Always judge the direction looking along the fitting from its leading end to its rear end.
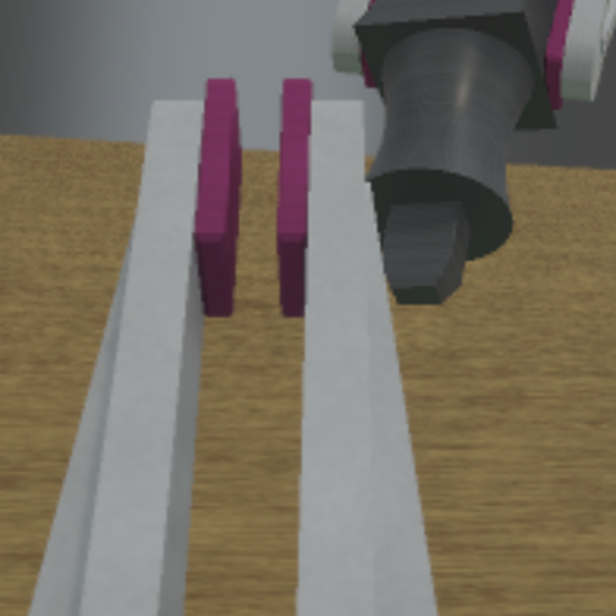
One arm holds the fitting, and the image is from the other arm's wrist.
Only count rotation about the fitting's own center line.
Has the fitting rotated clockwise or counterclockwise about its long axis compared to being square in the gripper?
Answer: Counterclockwise
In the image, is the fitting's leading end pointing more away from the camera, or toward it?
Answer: Toward
